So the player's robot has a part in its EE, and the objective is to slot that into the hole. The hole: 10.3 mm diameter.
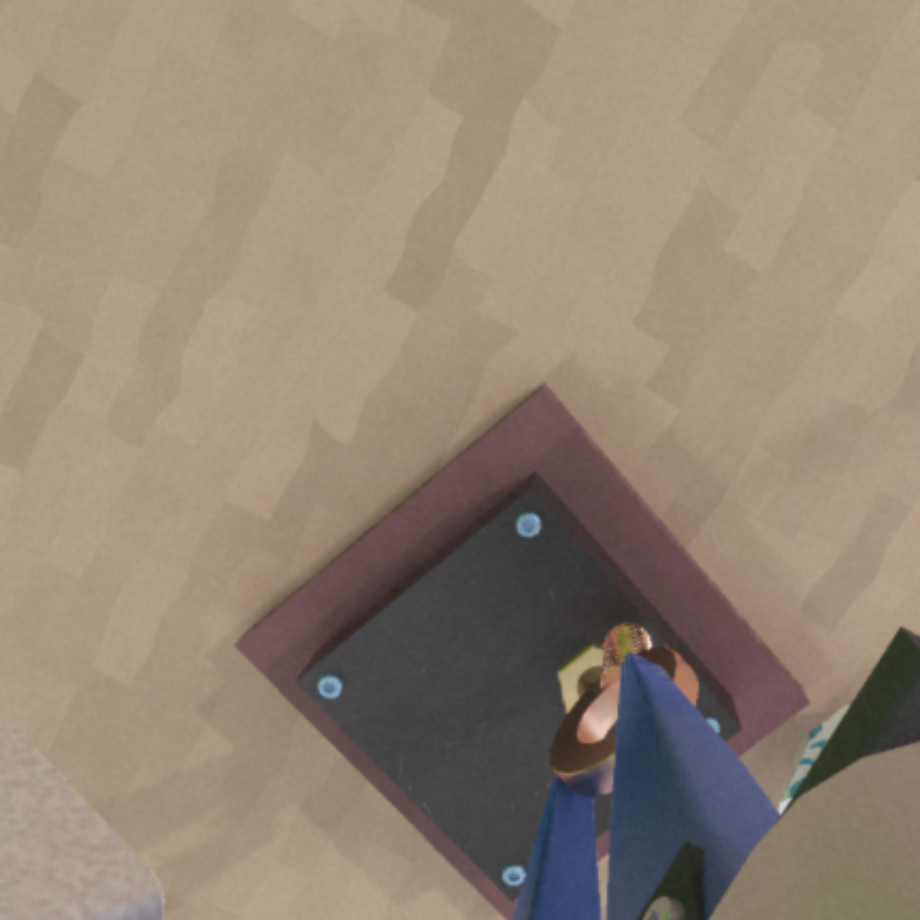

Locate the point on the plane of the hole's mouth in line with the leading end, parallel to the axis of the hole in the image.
[627, 633]
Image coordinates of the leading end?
[628, 642]
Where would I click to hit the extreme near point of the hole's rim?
[599, 665]
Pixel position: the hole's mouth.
[600, 687]
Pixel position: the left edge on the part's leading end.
[605, 643]
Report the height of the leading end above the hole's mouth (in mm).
5
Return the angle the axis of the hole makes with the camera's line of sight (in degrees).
24
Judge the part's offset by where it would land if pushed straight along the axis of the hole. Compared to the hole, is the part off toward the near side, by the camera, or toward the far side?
Toward the near side, 12 mm.
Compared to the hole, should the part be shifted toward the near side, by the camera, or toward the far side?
Toward the far side, 12 mm.
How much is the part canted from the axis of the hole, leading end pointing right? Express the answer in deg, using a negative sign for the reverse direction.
4
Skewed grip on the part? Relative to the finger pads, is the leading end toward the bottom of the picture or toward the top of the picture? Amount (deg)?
Hard to tell from this view: somewhere between 27° up and 4° down. I'd look again from closer, or from another side.
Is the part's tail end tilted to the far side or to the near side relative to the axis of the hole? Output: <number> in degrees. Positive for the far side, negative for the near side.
8
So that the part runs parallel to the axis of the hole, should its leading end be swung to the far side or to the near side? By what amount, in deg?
8° to the far side
